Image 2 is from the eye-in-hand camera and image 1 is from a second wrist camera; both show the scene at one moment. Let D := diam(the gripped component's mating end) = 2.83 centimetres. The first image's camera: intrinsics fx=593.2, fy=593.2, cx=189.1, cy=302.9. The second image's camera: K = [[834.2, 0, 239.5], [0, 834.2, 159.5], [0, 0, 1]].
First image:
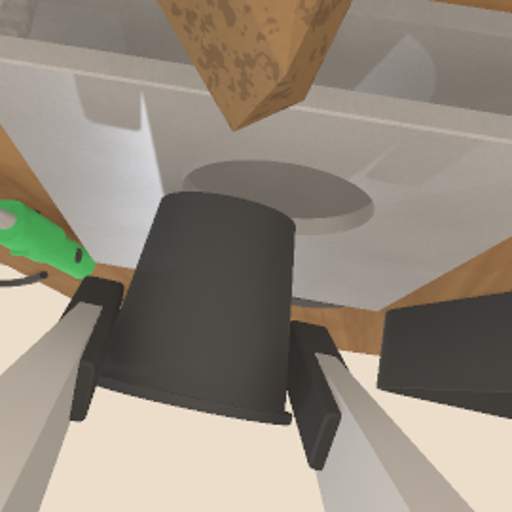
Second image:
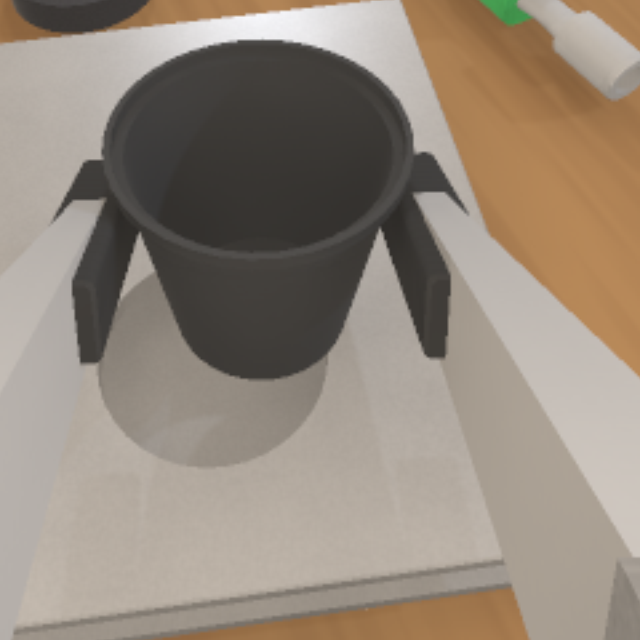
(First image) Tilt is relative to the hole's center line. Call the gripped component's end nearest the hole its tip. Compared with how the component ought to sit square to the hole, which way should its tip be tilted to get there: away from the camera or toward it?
Away from the camera
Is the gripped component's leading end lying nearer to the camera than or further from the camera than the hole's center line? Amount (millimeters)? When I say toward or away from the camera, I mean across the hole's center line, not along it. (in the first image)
Further, 6.3 mm
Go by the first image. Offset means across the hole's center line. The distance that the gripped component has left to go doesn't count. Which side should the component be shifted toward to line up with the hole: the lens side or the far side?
the lens side
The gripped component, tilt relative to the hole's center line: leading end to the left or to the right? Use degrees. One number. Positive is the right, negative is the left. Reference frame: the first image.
2
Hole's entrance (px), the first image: [275, 202]
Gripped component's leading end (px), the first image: [227, 215]
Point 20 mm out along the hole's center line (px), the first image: [259, 301]
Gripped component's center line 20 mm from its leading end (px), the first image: [208, 309]
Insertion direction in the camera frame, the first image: [0.18, -0.97, 0.18]
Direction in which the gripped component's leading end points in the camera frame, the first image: [0.21, -0.97, 0.10]
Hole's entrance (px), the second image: [212, 352]
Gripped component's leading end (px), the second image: [260, 303]
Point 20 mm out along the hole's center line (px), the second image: [201, 288]
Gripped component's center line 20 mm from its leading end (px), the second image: [259, 226]
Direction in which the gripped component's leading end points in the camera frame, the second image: [0.03, 0.70, 0.72]
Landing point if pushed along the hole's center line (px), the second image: [261, 309]
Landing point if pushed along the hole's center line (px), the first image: [229, 206]
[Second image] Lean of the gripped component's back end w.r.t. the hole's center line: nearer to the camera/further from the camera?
Further
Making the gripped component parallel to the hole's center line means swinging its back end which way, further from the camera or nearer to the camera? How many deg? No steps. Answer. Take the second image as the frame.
Nearer, 4°
